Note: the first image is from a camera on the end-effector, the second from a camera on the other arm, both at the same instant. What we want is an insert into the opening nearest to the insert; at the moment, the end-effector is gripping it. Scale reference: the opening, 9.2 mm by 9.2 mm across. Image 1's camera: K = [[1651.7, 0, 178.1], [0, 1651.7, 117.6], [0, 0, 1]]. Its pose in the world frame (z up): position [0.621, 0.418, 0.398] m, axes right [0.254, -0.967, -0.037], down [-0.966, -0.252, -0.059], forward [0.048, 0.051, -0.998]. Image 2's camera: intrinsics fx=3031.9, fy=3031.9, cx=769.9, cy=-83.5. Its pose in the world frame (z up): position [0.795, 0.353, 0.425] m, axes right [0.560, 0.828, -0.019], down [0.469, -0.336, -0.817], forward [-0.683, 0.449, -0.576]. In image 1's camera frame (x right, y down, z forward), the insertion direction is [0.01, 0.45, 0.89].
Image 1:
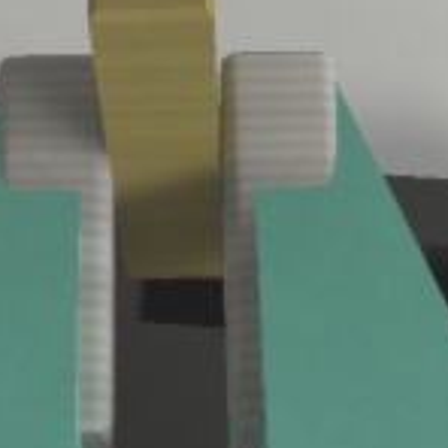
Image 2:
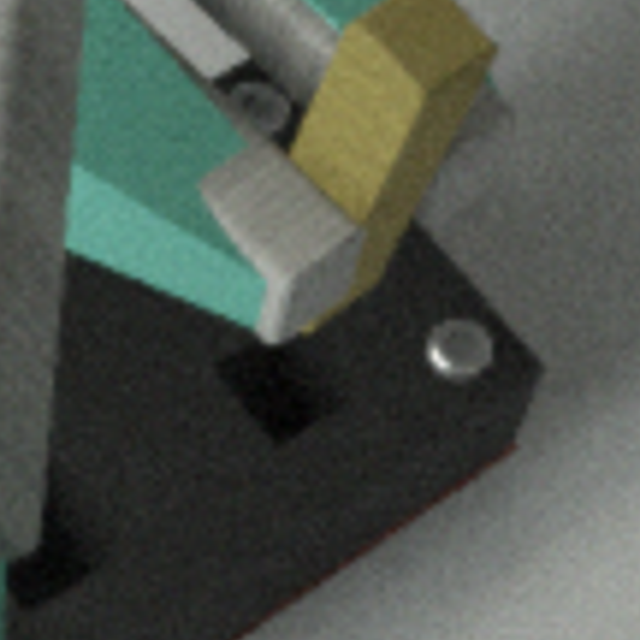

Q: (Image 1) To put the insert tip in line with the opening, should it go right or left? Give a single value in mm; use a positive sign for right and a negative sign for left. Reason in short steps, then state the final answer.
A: Tip at [175, 237], opening at [188, 277]
Gap along the axis ≈ 14.0 mm
Pushed straight in, it lands at [176, 295]
Its miss has a component of 11.5 px left
Scale that way ≈ 10.85 px/mm
Offset = 11.5 / 10.85 = 1.1 mm
Answer: 1.1
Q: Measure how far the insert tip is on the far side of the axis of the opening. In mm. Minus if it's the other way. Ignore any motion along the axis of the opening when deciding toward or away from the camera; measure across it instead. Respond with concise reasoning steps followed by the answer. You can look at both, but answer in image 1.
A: Image 1: tip at [175, 237], opening at [188, 277]
Image 2: tip at [307, 276], opening at [287, 379]
Let g be the gap along the axis, d the offset away from image 1's camera, and s the offset to the right in image 1
s ≈ -1.1 mm
In image 1 it looks 3.4 mm out along the axis: 0.36 g + 0.93 d + 0.01 s = 3.4
In image 2 it looks 8.5 mm out along the axis: 0.49 g - 0.48 d - 0.73 s = 8.5
Solving: g = 14.0 mm, d = -1.7 mm
Answer: -1.7
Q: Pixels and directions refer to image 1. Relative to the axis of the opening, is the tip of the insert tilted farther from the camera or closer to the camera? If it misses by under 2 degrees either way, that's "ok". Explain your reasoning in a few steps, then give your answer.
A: If it were straight, the insert would be seen about 22° from end-on
It's seen about 27° from end-on
Its tail end leans 27 - 22 = 5° farther from the camera, so its tip points closer to the camera
Answer: closer
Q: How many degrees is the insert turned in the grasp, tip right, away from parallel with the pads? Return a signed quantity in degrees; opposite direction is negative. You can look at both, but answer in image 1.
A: 2
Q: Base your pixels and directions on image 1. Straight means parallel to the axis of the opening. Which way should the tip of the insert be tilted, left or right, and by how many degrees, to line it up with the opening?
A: Left, 2 degrees
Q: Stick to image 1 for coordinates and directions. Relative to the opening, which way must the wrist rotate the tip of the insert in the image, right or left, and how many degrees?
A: Left, 2 degrees
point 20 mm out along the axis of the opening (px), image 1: [187, 189]
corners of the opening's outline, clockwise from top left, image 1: [142, 228], [240, 235], [234, 328], [134, 321]
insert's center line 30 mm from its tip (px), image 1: [156, 36]
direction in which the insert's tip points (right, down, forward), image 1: [0.04, 0.52, 0.85]
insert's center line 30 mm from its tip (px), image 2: [397, 91]
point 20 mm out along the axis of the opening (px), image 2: [322, 260]
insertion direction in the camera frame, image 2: [-0.26, 0.59, 0.76]
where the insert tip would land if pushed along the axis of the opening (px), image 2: [283, 359]
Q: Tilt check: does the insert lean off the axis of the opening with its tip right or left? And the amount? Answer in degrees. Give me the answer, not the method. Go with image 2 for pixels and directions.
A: left, 5 degrees
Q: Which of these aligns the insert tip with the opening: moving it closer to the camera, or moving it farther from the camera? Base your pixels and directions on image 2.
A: closer
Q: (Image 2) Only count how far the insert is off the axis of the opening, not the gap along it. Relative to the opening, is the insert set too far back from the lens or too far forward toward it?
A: Too far back from the lens, 1.8 mm.
